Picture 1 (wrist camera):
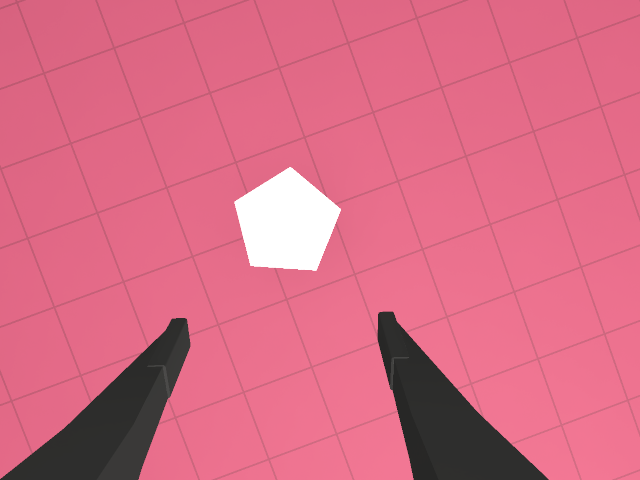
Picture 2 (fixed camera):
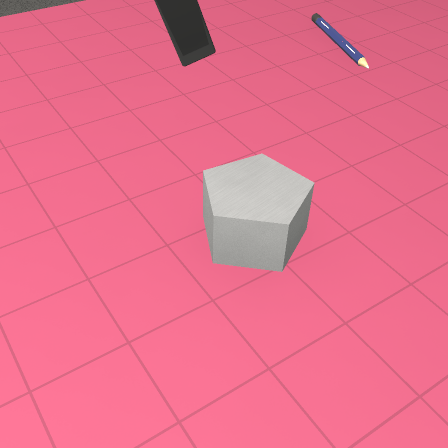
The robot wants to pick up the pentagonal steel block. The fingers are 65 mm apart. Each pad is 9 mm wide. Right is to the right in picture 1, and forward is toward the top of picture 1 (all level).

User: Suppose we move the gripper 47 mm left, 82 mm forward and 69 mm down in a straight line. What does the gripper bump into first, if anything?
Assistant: Nothing
